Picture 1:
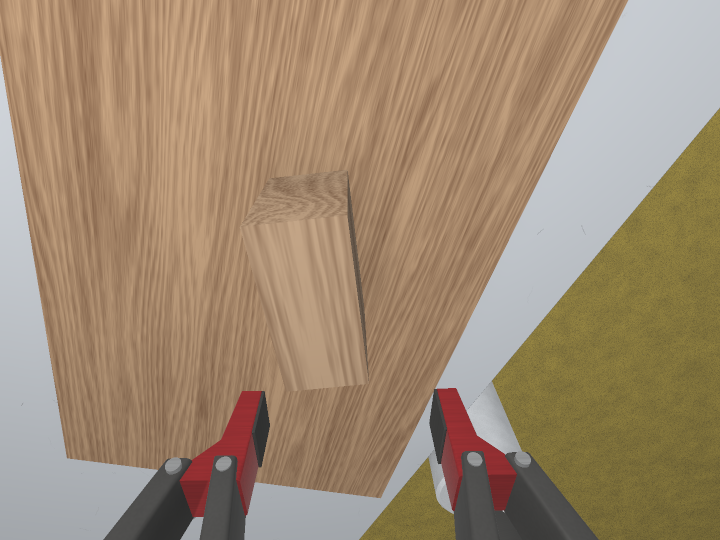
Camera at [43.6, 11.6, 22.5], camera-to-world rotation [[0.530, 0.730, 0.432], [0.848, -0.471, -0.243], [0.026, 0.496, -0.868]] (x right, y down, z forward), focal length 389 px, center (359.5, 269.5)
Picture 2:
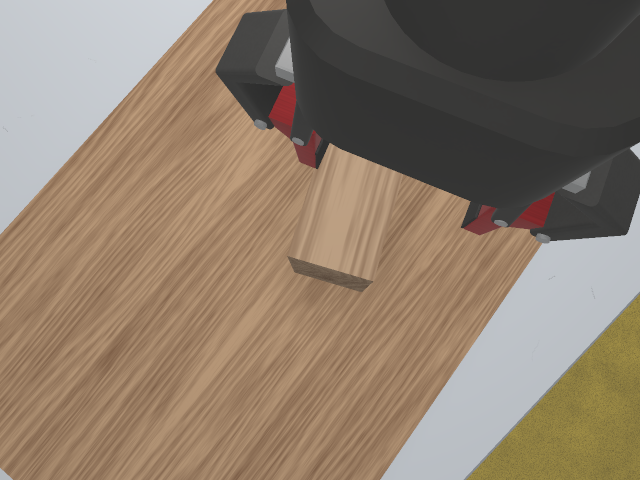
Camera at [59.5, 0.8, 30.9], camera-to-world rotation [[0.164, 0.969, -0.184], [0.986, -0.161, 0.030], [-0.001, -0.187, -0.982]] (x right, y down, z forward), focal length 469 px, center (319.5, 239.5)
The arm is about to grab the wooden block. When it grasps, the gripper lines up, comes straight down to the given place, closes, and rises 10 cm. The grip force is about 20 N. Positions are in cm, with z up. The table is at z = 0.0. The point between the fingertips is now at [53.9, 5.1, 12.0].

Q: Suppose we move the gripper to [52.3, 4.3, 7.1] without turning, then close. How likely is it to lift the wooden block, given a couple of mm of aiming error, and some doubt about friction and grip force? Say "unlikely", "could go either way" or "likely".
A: could go either way
